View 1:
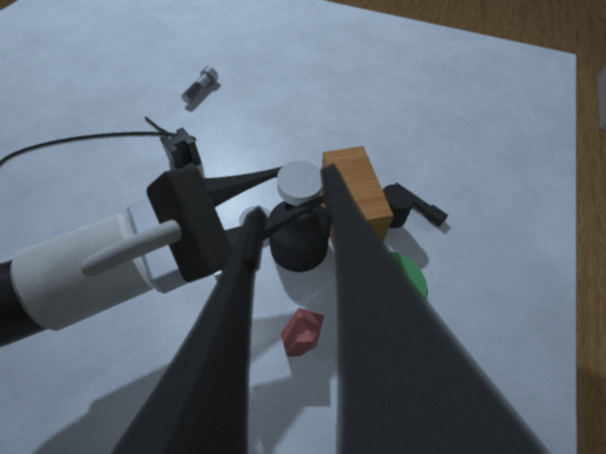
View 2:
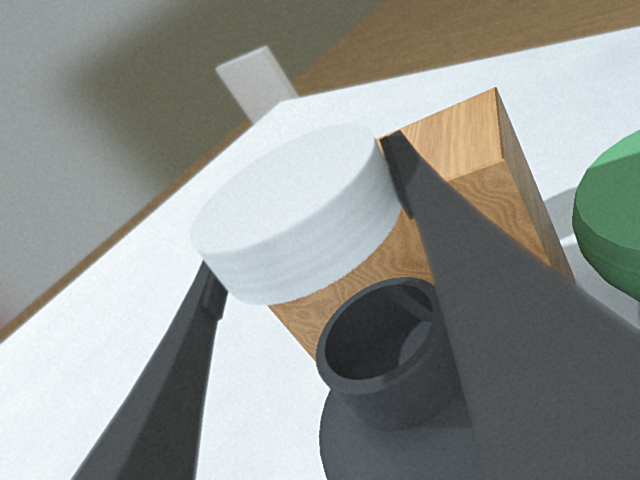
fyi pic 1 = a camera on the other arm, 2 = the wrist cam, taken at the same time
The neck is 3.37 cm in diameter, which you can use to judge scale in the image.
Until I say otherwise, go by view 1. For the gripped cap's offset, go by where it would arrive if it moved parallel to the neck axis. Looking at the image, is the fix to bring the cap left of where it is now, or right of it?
The fix is to bring it left.
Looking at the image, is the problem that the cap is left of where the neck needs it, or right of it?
It's right of it.
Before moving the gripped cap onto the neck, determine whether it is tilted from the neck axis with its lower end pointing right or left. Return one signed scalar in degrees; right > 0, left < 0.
-2
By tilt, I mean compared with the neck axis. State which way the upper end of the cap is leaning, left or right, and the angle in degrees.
Right, 2 degrees
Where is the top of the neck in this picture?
(299, 206)
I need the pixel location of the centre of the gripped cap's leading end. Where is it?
(299, 187)
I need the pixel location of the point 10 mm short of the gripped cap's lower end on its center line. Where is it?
(300, 180)
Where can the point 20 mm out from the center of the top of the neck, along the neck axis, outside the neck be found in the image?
(299, 193)
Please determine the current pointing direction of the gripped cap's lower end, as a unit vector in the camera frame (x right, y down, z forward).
[-0.04, 0.49, 0.87]
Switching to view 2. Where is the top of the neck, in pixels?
(376, 328)
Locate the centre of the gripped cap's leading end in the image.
(310, 233)
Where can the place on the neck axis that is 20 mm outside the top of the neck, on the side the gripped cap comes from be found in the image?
(332, 267)
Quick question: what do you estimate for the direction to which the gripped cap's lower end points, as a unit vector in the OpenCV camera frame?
[0.46, 0.75, 0.48]
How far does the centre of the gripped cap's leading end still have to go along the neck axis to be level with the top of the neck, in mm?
29.2 mm
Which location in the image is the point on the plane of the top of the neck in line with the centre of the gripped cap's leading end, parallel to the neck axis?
(377, 326)
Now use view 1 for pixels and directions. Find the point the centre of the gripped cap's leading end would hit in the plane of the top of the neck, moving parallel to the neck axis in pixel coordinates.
(299, 206)
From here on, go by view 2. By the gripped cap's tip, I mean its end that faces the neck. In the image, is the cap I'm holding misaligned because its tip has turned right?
No
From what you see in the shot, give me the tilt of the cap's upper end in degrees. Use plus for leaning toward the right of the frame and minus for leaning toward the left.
3°
